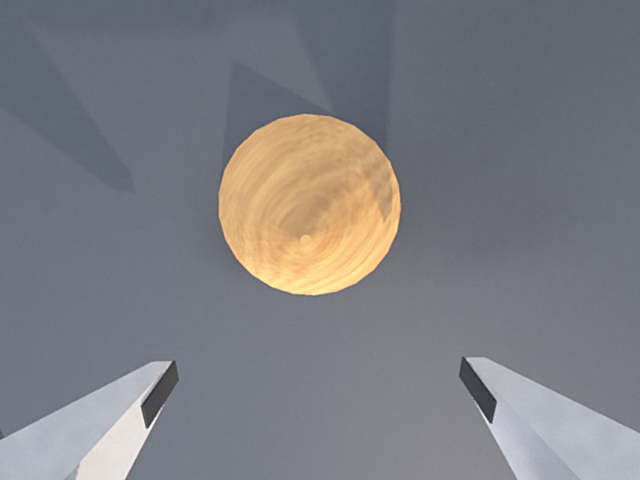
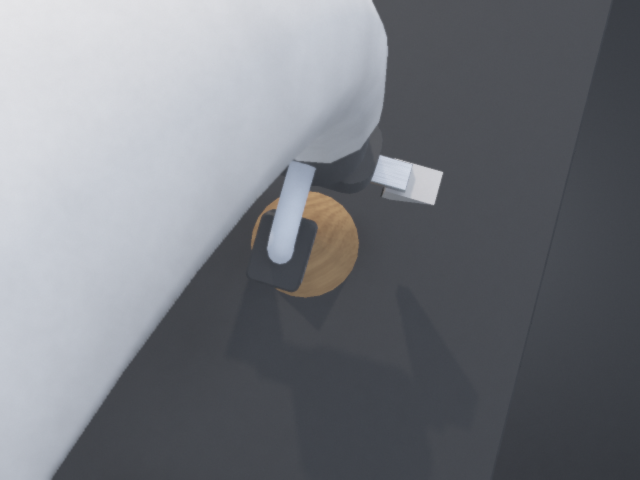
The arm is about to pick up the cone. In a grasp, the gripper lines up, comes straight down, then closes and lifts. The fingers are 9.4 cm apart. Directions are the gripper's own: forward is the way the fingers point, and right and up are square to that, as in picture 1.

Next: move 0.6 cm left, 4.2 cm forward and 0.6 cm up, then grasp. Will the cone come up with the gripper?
No.

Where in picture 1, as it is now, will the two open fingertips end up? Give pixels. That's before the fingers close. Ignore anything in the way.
(207, 294) and (405, 292)

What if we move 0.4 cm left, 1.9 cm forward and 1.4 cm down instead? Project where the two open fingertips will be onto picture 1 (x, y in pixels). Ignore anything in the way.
(194, 364) and (421, 361)

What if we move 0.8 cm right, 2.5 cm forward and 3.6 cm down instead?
(233, 395) and (439, 392)
